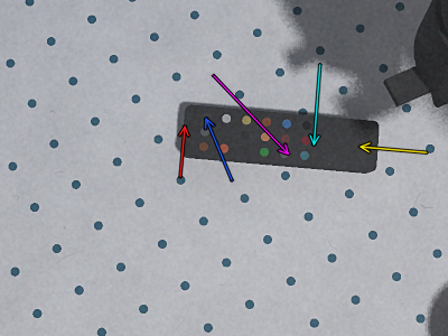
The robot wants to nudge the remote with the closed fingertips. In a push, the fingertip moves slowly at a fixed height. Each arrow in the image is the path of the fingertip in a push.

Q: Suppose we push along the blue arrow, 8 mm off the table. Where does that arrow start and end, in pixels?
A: From (231, 180) to (206, 118)

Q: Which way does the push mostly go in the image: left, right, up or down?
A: up

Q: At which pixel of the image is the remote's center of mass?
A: (279, 139)

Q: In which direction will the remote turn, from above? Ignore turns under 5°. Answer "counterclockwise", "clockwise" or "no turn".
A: clockwise
